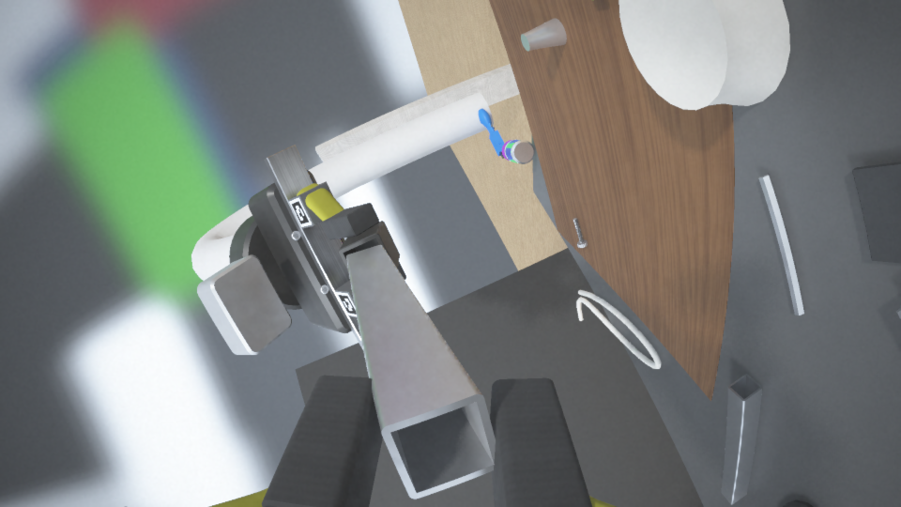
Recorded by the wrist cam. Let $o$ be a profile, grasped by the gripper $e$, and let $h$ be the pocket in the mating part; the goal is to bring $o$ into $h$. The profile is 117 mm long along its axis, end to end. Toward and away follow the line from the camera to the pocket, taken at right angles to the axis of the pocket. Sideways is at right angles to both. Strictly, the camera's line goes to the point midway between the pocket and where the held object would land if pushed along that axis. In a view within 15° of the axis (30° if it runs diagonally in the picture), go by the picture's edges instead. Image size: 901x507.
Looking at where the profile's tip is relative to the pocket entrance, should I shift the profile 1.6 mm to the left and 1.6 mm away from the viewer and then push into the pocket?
No. Swing the profile's rear end 9° to the left and 10° away from the viewer, pivoting on its tip. Twist it 9° anticlockwise, as seen from its rear end. Then make that move, and guide it straight in.

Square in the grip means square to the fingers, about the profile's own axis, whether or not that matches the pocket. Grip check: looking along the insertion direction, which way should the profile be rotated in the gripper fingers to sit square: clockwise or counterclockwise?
Clockwise

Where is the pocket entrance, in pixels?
[367, 261]

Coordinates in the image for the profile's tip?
[369, 267]

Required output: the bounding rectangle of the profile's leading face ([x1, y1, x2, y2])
[345, 244, 392, 291]

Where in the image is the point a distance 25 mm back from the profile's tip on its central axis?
[375, 284]

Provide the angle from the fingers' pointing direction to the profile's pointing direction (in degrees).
17

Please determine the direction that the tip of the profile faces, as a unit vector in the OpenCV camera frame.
[-0.27, -0.19, 0.94]

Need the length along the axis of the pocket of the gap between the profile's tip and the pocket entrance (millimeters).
9.9

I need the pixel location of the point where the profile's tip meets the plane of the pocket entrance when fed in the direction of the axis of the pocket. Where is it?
[372, 259]
